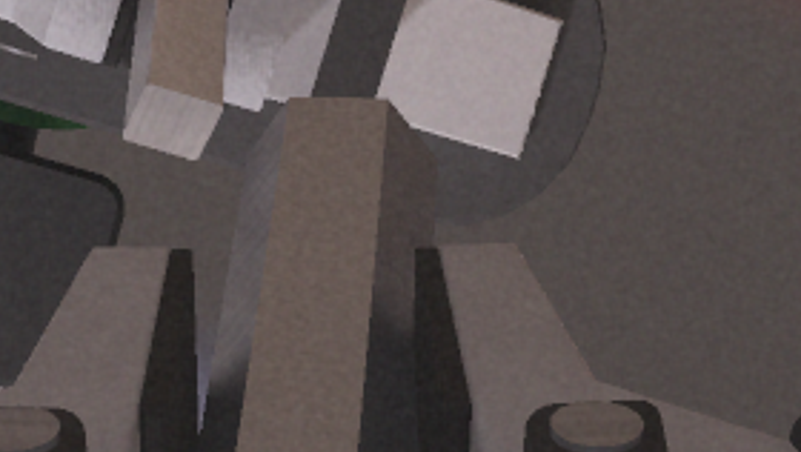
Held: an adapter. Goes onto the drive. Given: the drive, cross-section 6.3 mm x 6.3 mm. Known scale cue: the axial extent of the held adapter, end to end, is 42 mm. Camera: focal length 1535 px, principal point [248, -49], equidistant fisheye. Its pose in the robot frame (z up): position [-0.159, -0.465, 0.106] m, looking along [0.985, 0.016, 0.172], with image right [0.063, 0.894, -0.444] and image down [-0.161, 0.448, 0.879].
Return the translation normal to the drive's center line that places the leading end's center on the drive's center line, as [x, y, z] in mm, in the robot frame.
[-1.2, -12.4, 4.7]
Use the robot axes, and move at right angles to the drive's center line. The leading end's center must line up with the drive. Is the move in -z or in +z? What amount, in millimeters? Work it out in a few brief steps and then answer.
Move right ≈ -13.3 mm, along [0.05, 0.90, -0.43]
Move away from the camera ≈ -1.2 mm, along [0.45, 0.36, 0.82]
z: -13.3 × -0.43 + -1.2 × 0.82 = 4.7 mm
=> 4.7 mm +z
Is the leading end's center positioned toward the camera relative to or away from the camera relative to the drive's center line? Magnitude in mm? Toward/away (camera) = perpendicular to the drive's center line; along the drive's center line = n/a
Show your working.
Leading end at [342, 154], drive at [172, 123]
Gap along the axis ≈ 1.8 mm
Pushed straight on, it lands at [342, 138]
Its miss has a component of 11.3 px away from the camera
Scale that way ≈ 9.35 px/mm
Offset = 11.3 / 9.35 = 1.2 mm
=> 1.2 mm away
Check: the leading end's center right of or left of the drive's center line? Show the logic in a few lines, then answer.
Leading end at [342, 154], drive at [172, 123]
Gap along the axis ≈ 1.8 mm
Pushed straight on, it lands at [342, 138]
Its miss has a component of 170.0 px right
Scale that way ≈ 12.83 px/mm
Offset = 170.0 / 12.83 = 13.3 mm
=> right
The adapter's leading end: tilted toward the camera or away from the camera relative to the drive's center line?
toward
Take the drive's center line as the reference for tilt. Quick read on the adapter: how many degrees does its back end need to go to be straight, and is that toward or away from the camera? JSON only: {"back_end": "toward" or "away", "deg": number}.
{"back_end": "toward", "deg": 2}
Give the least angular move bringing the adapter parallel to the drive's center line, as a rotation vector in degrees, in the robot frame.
[-3, -4, -4]
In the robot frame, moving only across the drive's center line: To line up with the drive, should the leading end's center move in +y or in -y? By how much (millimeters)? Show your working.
Move right ≈ -13.3 mm, along [0.05, 0.90, -0.43]
Move away from the camera ≈ -1.2 mm, along [0.45, 0.36, 0.82]
y: -13.3 × 0.9 + -1.2 × 0.36 = -12.4 mm
=> 12.4 mm -y
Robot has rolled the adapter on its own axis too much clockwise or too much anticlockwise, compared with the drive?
clockwise
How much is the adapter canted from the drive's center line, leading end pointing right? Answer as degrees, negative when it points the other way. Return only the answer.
6
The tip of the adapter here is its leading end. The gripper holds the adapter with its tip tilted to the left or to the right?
The tip is tilted to the right.
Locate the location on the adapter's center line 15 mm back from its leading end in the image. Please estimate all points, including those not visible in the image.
[325, 305]
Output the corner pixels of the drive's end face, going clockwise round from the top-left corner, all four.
[147, 83], [225, 106], [196, 161], [121, 138]
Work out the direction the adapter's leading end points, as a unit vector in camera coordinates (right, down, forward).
[0.12, -0.62, 0.78]
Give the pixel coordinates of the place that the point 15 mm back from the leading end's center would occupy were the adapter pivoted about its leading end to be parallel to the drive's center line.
[347, 301]
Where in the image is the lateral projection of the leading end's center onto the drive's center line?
[171, 139]
